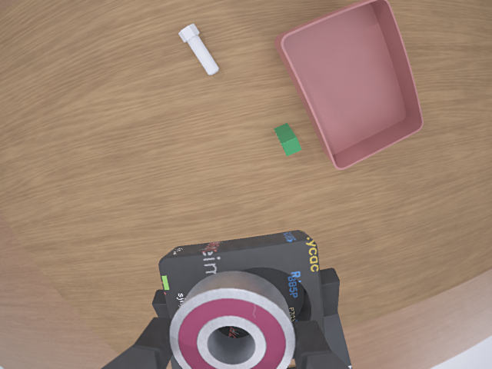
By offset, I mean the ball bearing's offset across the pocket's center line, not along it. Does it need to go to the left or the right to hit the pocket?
right

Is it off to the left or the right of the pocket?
left
